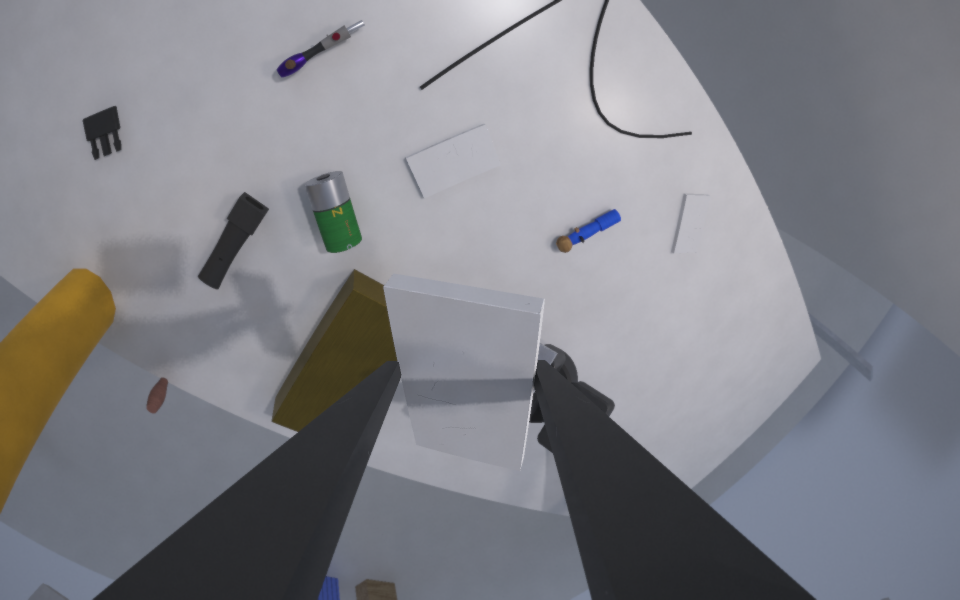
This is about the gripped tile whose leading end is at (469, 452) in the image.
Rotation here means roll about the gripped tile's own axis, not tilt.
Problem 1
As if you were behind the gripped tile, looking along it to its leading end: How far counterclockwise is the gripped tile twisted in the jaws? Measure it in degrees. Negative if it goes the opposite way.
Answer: -17
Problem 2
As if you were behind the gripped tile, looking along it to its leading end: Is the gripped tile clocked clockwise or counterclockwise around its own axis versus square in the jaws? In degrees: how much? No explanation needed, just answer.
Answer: 17° clockwise
